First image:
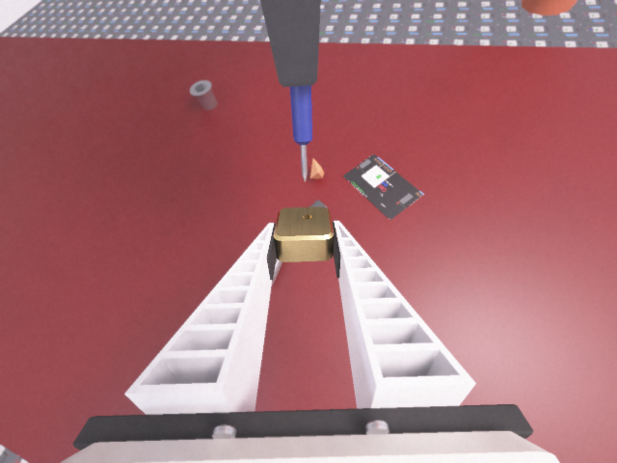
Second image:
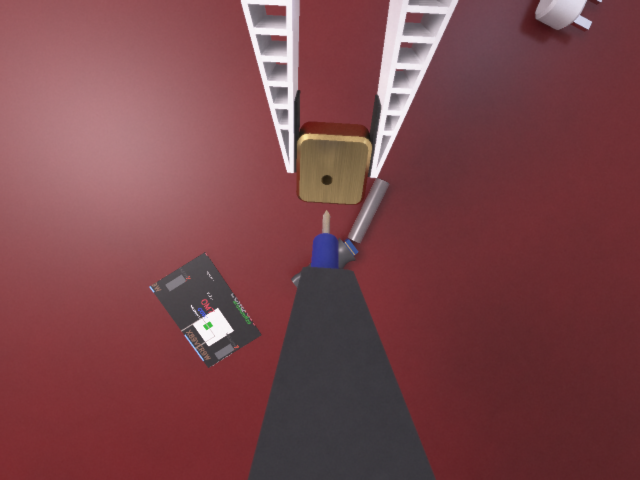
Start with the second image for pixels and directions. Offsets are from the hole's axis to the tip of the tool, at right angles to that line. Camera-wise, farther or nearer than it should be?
Farther
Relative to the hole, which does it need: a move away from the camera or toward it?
toward
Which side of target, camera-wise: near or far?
Far.
